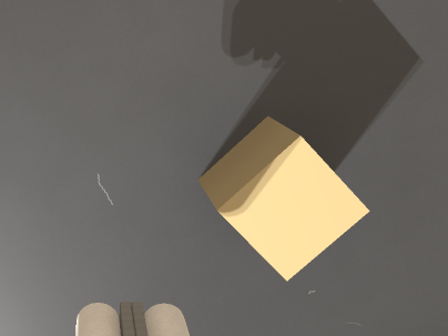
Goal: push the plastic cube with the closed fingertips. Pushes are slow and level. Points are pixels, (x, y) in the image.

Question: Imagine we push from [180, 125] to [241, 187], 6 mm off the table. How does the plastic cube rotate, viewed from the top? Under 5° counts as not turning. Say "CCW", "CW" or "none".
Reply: CCW
